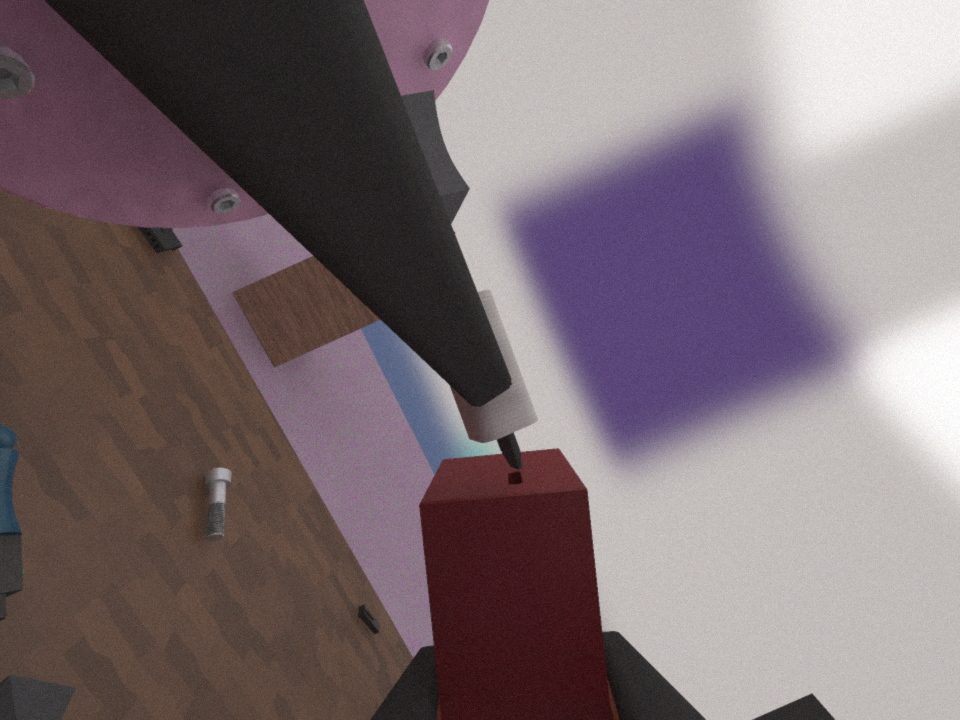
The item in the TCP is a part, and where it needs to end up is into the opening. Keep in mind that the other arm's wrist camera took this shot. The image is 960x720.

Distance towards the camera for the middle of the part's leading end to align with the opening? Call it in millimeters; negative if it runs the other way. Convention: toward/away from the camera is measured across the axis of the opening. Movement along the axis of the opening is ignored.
-5.2
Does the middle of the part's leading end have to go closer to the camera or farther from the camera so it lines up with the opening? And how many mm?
Farther, 5.2 mm
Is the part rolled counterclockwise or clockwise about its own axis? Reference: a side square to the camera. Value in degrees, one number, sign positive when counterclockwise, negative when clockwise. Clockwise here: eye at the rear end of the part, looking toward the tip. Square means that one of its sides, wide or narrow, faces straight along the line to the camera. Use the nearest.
16
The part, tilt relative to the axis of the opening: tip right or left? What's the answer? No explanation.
Right
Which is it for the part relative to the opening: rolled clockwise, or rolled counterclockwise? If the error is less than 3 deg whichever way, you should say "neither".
Counterclockwise
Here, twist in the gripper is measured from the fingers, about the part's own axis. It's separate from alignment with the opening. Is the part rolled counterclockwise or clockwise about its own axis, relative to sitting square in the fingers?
Counterclockwise
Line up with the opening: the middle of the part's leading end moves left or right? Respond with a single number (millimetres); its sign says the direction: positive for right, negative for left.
-0.4
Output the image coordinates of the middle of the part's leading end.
(516, 467)
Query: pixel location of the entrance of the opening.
(514, 477)
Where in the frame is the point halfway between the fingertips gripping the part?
(494, 391)
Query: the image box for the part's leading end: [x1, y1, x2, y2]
[510, 464, 522, 469]
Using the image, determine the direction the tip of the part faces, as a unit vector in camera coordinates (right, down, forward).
[0.35, 0.94, 0.00]
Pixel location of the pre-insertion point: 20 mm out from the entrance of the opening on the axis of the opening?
(499, 334)
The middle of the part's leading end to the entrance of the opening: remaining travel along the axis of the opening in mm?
2.7 mm
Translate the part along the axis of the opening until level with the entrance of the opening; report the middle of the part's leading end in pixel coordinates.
(518, 488)
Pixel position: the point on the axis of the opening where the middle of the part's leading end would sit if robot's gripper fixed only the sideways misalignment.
(512, 457)
